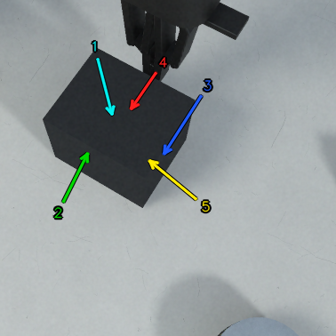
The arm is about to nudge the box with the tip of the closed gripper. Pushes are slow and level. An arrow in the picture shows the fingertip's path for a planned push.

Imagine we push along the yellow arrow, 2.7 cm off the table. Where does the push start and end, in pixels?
From (195, 198) to (149, 161)

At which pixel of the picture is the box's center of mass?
(120, 130)

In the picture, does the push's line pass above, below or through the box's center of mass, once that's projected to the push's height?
Through it

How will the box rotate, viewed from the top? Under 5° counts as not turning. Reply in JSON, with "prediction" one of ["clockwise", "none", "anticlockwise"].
{"prediction": "none"}
